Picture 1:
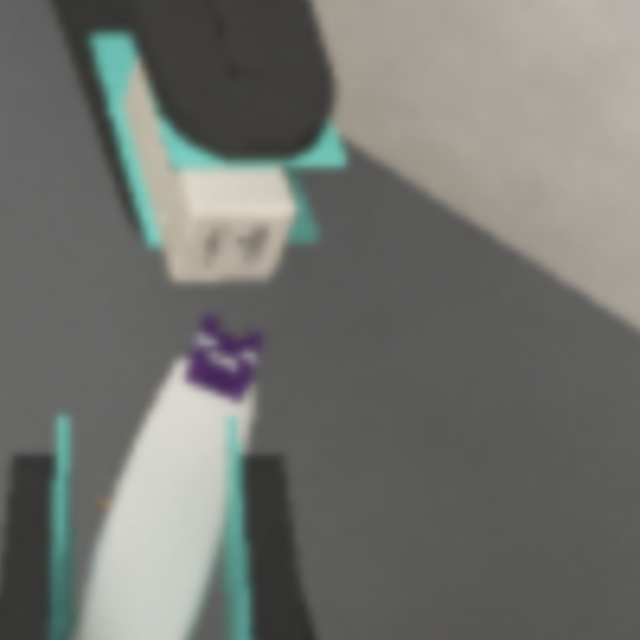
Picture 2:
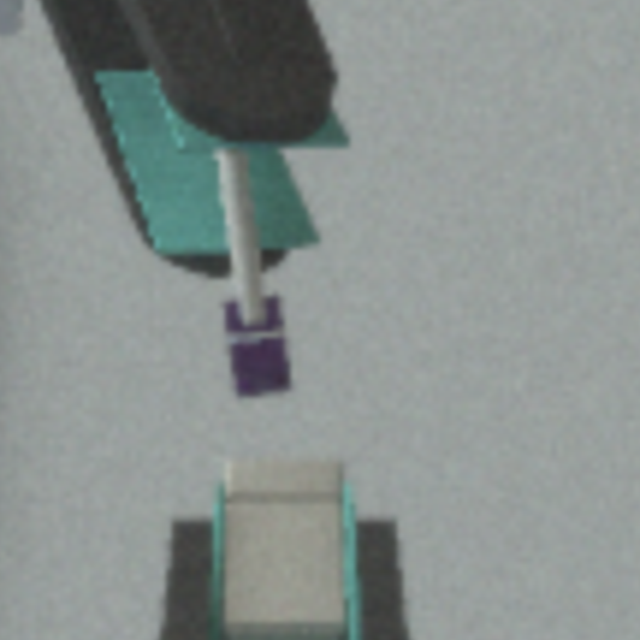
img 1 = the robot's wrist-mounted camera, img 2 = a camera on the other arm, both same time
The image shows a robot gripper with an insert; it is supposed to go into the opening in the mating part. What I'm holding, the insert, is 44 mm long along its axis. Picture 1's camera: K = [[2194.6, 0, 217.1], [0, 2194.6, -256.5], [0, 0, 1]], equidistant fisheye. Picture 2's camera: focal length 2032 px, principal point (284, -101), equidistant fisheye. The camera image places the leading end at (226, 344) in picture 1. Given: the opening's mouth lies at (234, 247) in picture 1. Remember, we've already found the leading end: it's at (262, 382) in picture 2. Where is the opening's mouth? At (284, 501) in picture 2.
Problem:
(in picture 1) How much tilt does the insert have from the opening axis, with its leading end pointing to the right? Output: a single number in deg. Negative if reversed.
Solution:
+22
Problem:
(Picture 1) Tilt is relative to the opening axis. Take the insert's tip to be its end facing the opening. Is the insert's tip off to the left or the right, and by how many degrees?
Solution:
The right, 22°
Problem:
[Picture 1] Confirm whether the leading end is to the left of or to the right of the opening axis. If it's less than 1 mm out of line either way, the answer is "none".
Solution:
Left
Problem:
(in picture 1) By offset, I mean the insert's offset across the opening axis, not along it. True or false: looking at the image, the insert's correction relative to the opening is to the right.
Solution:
True
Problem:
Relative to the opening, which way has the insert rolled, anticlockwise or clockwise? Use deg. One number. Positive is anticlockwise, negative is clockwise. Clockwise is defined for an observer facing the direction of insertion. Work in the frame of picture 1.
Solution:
-5
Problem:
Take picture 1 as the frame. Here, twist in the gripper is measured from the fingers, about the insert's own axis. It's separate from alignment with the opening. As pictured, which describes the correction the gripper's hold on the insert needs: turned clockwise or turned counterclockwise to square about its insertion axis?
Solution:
It needs to be turned counterclockwise.
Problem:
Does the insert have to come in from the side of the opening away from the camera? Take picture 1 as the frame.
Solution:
No
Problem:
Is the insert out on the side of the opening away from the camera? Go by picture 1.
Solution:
No
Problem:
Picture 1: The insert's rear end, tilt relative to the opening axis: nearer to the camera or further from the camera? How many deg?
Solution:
Nearer, 19°
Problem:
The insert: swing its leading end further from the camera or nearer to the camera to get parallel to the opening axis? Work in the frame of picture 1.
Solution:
Nearer
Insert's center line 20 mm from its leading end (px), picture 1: (175, 497)
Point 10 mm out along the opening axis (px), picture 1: (260, 330)
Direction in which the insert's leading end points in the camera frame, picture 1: [0.21, -0.41, 0.89]
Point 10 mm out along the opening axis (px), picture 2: (284, 439)
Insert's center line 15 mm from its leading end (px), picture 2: (245, 251)
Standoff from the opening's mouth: 13 mm
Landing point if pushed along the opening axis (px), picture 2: (261, 461)
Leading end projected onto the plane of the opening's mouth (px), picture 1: (193, 235)
